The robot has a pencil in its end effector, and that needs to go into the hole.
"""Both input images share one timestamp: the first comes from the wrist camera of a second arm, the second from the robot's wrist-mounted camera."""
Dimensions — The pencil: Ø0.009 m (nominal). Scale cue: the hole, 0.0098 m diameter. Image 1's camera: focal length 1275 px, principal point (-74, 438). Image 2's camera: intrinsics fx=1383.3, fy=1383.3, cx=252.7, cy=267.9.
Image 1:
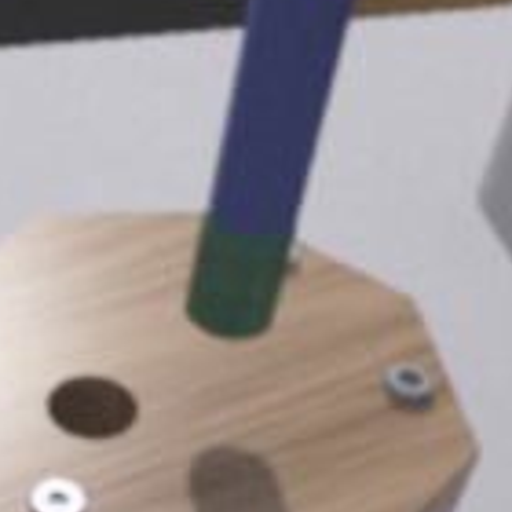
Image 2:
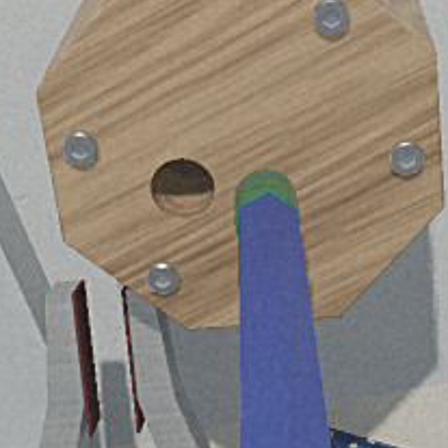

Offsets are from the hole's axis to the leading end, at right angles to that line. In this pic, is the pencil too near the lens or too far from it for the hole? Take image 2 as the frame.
Too near
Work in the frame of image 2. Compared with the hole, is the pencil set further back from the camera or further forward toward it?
Further forward
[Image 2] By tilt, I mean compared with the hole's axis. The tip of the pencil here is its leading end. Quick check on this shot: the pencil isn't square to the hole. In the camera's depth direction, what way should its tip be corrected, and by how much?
Toward the camera, 6°
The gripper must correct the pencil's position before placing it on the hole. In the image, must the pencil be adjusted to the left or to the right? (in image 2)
To the left
